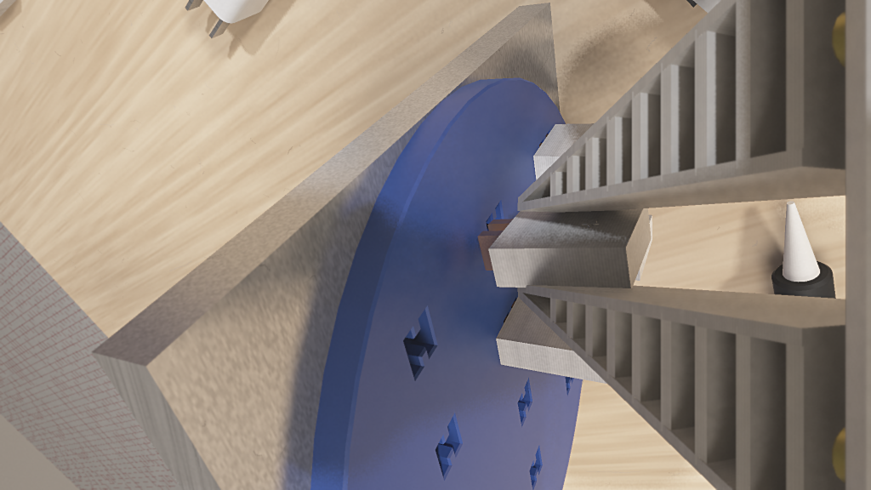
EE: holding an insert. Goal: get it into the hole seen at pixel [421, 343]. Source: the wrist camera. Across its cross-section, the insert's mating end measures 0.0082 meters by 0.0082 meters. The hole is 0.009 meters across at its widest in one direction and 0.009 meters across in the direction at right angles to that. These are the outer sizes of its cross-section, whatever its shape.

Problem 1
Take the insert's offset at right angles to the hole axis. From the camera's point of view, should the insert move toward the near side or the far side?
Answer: Toward the near side.

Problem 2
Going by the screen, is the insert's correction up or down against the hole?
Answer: The correction is down on the screen.

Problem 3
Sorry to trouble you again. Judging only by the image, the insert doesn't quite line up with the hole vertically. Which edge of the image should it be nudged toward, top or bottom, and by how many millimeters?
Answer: Bottom, 21 mm

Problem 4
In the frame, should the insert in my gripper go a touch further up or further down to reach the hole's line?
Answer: down

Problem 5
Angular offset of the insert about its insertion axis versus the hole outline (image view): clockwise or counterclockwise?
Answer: clockwise

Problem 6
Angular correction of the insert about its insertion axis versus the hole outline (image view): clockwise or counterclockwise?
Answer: counterclockwise

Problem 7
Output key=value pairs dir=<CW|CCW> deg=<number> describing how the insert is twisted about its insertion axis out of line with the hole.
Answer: dir=CW deg=6

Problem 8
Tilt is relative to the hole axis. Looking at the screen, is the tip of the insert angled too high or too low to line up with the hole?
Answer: Too low

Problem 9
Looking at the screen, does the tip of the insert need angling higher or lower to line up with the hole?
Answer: Higher

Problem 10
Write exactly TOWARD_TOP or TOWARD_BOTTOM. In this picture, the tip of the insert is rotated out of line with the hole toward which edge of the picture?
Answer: TOWARD_BOTTOM

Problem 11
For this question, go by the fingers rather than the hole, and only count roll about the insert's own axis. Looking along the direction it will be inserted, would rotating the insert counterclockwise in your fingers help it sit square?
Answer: No

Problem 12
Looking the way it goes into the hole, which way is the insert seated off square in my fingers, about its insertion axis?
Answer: Counterclockwise

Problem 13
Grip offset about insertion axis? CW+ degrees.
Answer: -27°

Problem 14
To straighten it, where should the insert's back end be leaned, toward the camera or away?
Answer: It should be leaned away from the camera.

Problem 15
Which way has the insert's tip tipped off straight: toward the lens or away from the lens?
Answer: Away from the lens, by 4°.
